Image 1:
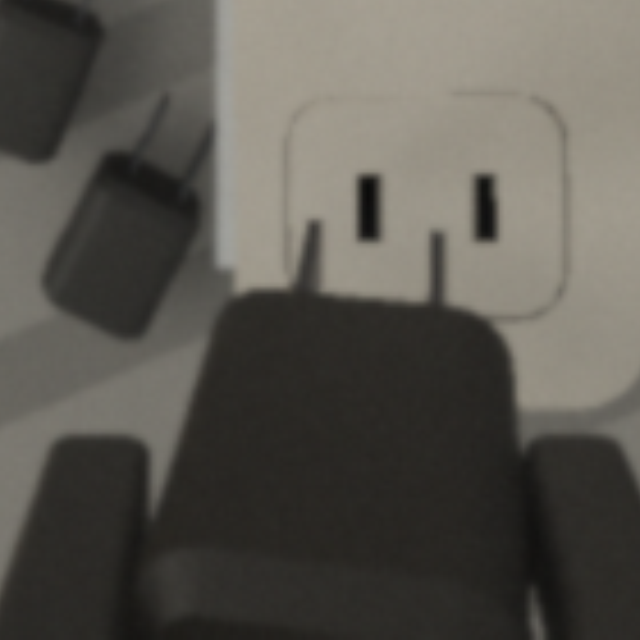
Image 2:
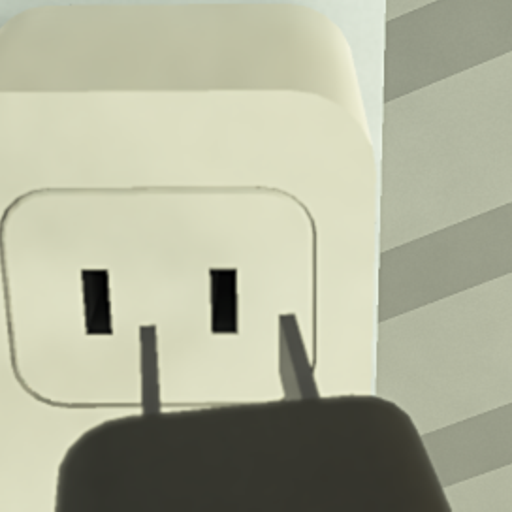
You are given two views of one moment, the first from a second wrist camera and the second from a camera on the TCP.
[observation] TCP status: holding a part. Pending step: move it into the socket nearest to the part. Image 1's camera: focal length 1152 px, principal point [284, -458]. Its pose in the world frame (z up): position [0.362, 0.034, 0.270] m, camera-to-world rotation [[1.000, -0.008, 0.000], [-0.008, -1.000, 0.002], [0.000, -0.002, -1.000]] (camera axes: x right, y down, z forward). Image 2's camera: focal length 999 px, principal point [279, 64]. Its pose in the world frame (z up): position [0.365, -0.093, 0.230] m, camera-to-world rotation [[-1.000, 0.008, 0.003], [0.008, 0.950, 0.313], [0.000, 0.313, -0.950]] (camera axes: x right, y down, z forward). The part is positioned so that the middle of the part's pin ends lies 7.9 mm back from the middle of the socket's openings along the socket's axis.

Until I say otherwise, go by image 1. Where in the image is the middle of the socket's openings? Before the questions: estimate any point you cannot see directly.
[427, 208]

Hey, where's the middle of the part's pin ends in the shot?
[376, 252]

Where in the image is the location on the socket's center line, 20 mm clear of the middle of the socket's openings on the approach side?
[453, 332]

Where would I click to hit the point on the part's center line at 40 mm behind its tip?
[336, 606]

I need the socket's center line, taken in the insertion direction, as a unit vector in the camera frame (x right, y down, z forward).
[0.00, 0.00, 1.00]

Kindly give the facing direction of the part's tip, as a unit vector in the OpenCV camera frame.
[0.15, 0.00, 0.99]

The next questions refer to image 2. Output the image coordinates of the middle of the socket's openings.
[160, 301]

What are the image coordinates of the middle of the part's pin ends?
[218, 347]

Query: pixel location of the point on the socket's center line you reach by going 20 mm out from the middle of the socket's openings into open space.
[132, 435]

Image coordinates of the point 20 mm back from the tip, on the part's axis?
[242, 502]

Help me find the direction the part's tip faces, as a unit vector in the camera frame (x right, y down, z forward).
[-0.15, -0.31, 0.94]

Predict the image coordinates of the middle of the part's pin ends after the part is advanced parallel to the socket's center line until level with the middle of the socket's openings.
[222, 301]

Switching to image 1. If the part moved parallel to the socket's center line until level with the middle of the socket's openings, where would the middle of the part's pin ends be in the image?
[370, 209]

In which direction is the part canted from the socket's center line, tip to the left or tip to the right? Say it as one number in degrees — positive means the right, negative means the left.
8

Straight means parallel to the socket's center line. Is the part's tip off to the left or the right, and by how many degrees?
The right, 8°

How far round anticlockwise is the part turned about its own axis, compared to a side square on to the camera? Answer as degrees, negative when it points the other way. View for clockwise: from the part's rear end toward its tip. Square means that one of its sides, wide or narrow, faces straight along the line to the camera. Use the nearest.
6

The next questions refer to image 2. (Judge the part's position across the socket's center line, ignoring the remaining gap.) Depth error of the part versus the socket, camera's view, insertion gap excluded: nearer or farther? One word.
nearer
